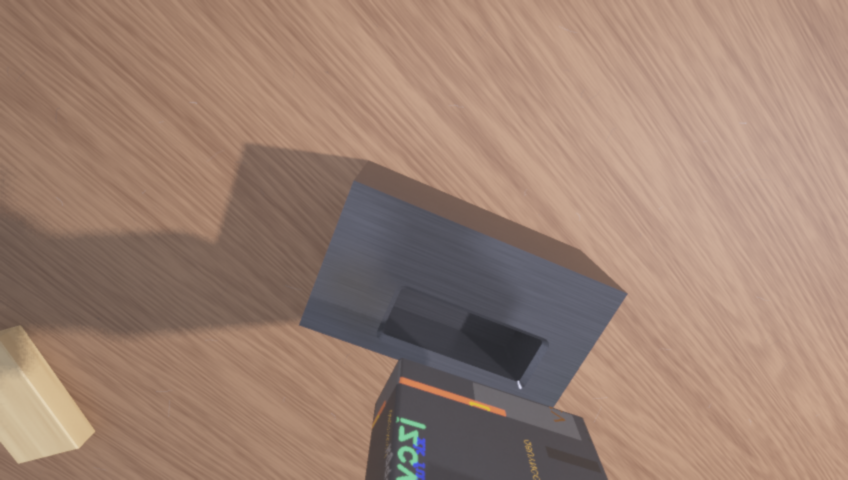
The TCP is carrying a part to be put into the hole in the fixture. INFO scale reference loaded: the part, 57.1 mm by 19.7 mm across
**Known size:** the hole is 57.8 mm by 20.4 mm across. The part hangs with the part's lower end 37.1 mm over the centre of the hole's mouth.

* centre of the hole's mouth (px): (463, 340)
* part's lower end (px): (480, 411)
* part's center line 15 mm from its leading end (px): (487, 460)
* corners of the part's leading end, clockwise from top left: (399, 356), (585, 417), (549, 459), (373, 405)
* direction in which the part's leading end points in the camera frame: [0.00, -0.45, 0.89]
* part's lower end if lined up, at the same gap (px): (478, 412)
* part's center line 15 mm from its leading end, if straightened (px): (489, 455)
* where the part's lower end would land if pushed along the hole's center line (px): (465, 339)

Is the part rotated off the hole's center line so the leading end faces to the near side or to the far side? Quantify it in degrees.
near side, 7°

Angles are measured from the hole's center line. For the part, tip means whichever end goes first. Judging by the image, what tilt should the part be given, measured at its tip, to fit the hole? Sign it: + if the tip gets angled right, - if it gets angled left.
-3°

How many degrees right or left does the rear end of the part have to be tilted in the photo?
3° right.
